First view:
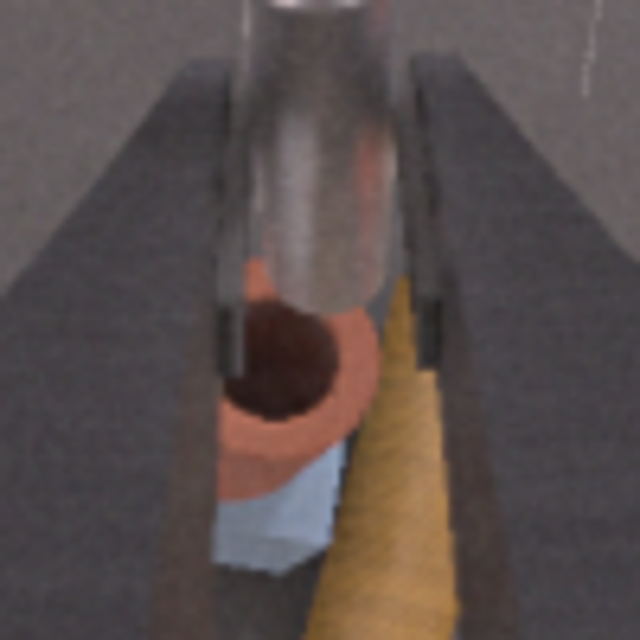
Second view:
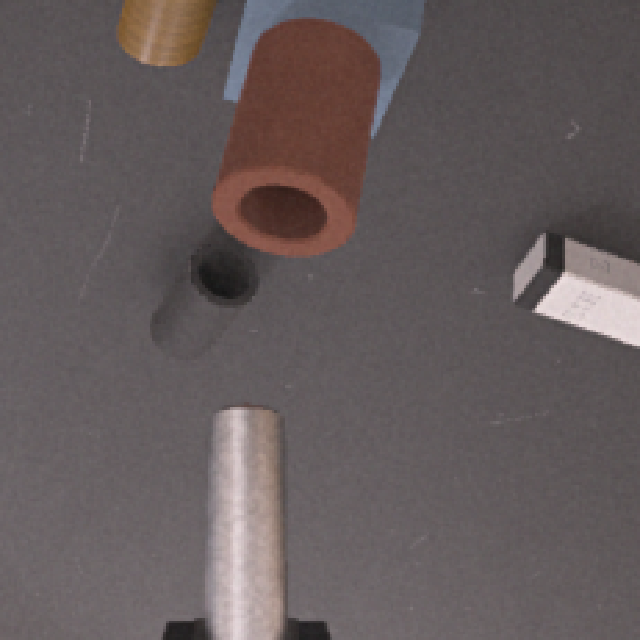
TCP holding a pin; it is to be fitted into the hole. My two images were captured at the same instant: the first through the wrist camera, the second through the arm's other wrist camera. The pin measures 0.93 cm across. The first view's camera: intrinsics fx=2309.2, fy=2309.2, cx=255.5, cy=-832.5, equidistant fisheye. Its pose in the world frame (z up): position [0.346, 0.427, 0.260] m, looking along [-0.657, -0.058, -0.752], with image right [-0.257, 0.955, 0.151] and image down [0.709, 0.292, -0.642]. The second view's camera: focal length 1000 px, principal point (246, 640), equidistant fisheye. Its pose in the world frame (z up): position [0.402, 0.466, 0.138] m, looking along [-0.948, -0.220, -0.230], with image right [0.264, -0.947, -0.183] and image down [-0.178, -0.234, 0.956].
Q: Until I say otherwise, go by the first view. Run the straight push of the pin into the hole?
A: Not yet. Swing the pin's back end 10.5° to the right and 6.4° toward the bottom of the picture, pivoting on its tip. Shift the pin 2.1 mm toward the bottom of the picture. Then guide it straight in.
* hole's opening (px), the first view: (275, 358)
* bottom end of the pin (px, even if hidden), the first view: (326, 263)
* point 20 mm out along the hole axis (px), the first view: (315, 312)
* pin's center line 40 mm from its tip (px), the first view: (321, 47)
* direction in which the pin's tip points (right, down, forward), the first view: [0.03, 0.73, 0.68]
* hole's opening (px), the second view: (282, 215)
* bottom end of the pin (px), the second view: (246, 414)
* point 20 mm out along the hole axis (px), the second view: (254, 344)
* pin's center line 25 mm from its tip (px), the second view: (246, 625)
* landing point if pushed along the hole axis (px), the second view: (286, 225)
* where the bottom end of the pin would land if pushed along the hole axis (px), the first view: (268, 335)
